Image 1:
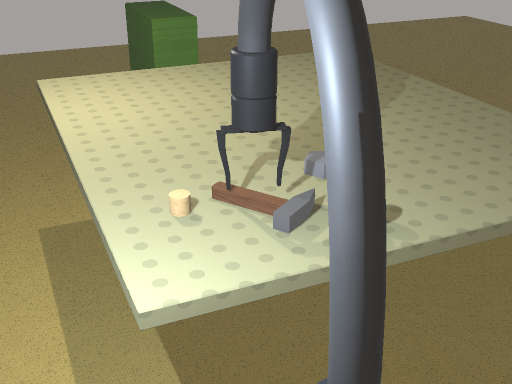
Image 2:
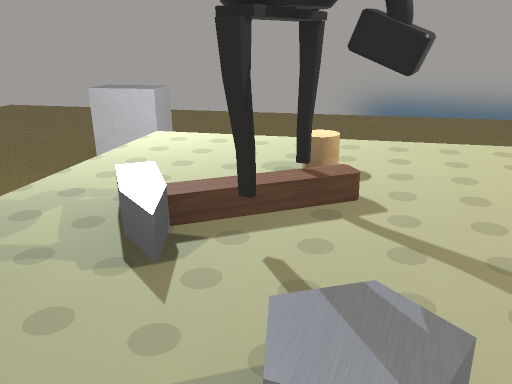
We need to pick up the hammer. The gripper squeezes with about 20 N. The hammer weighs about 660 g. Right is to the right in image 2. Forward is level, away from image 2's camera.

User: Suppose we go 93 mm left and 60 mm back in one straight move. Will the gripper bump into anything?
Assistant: Yes.
